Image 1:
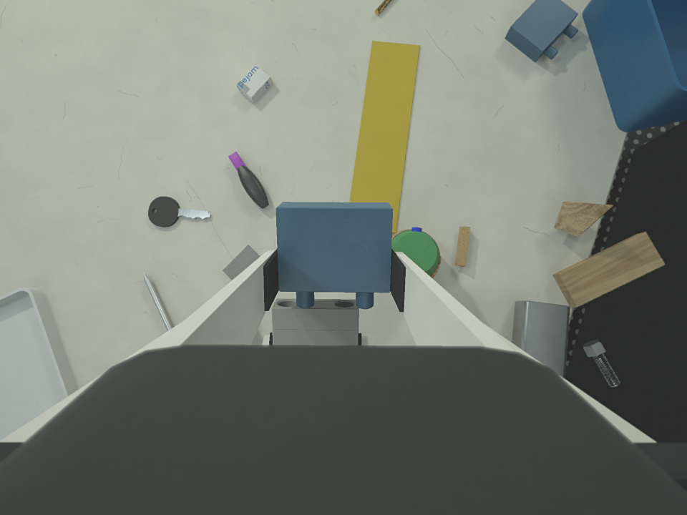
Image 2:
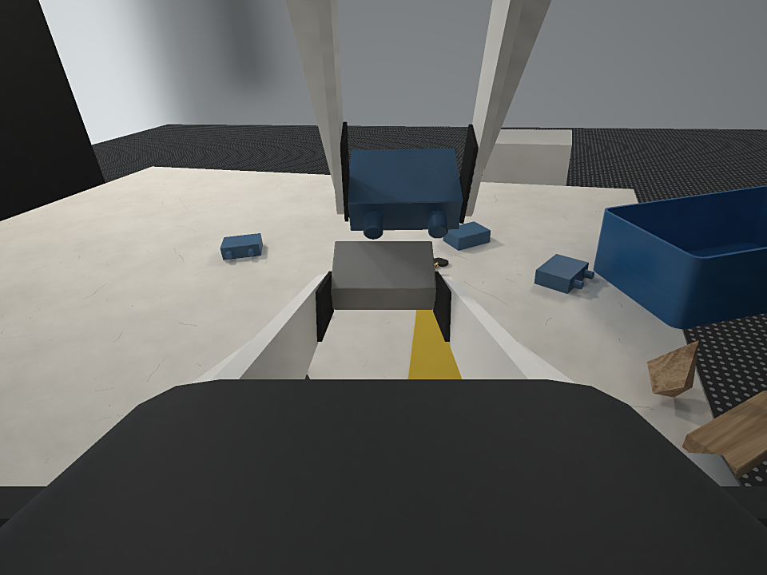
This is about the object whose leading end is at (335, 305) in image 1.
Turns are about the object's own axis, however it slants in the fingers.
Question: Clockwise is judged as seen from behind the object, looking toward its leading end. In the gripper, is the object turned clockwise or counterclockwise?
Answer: clockwise
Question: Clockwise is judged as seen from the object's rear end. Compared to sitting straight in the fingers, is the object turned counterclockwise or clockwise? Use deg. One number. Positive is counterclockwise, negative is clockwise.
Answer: -1.8
